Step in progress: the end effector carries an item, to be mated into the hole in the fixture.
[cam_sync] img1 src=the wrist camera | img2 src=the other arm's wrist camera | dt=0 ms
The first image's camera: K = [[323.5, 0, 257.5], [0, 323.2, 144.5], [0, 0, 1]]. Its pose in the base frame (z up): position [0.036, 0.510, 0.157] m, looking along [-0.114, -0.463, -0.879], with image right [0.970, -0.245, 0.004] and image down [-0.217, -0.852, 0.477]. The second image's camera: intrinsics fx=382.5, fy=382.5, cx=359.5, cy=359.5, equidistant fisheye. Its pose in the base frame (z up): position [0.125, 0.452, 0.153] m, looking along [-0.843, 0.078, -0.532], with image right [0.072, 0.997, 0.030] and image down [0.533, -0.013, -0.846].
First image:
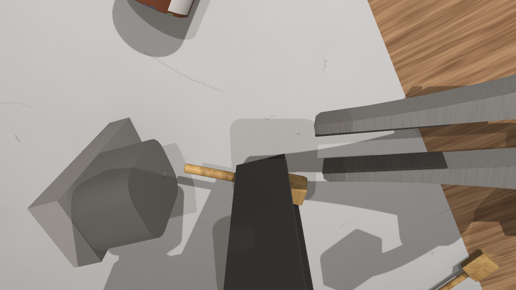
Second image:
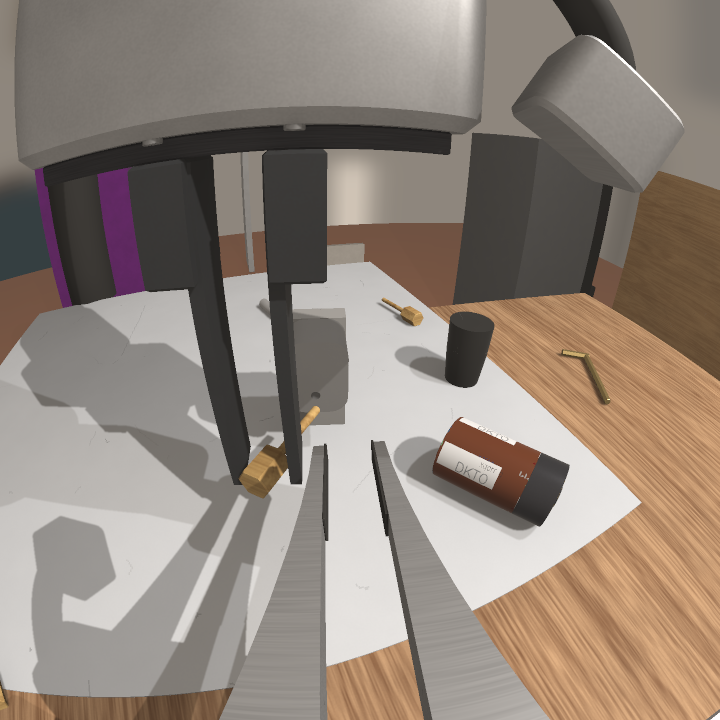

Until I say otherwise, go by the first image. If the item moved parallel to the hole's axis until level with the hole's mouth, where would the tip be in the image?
[163, 173]

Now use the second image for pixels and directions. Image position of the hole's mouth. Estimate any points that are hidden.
[315, 395]

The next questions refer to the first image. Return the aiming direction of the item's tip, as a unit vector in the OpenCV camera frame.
[-0.98, -0.20, -0.08]

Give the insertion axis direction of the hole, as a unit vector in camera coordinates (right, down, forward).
[-0.96, 0.24, 0.13]

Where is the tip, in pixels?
[184, 167]

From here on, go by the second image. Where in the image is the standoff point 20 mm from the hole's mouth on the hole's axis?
[316, 423]

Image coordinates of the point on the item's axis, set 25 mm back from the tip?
[289, 442]

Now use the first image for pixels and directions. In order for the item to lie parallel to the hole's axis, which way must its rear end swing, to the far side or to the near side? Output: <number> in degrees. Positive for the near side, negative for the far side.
13

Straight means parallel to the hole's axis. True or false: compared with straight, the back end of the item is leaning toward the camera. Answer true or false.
false

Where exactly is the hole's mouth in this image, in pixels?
[163, 174]

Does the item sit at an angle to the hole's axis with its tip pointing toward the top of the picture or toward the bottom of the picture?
Up

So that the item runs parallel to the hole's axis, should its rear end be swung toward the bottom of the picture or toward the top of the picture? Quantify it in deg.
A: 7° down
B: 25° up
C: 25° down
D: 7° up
B

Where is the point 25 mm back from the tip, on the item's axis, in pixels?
[242, 178]

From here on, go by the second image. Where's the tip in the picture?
[316, 409]

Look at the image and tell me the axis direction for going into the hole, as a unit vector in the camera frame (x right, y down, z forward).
[-0.10, -0.53, 0.84]

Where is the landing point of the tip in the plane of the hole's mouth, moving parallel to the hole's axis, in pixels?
[316, 396]

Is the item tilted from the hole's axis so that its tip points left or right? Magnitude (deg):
28° right

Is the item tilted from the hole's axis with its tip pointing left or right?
Right
